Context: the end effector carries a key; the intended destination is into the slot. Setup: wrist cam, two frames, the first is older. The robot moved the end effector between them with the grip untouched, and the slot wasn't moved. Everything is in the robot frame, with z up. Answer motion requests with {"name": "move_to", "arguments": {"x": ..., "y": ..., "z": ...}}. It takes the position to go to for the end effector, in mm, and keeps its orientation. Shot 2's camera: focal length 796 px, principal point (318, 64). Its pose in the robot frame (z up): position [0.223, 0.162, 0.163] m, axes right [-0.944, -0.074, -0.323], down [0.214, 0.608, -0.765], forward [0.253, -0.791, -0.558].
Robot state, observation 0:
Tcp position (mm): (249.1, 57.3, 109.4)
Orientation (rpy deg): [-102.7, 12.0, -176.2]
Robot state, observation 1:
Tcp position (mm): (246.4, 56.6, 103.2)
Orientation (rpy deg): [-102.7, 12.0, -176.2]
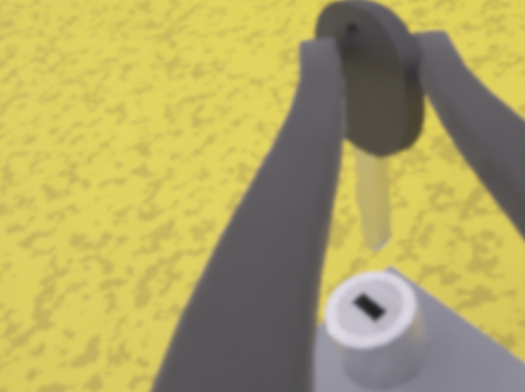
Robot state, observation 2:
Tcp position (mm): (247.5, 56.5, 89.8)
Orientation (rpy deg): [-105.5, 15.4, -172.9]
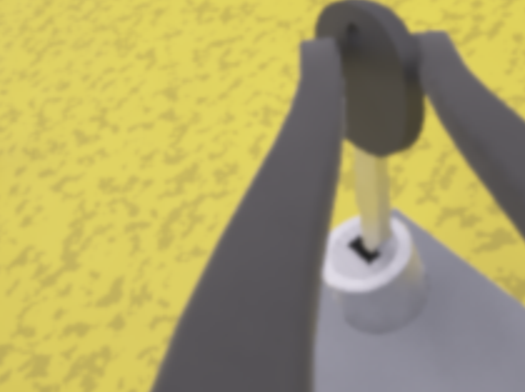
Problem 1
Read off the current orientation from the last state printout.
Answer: [-105.5, 15.4, -172.9]
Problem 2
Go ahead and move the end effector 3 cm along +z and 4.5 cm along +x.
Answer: {"name": "move_to", "arguments": {"x": 292.5, "y": 56.5, "z": 119.8}}
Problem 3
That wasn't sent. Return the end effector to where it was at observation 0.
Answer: {"name": "move_to", "arguments": {"x": 249.1, "y": 57.3, "z": 109.4}}
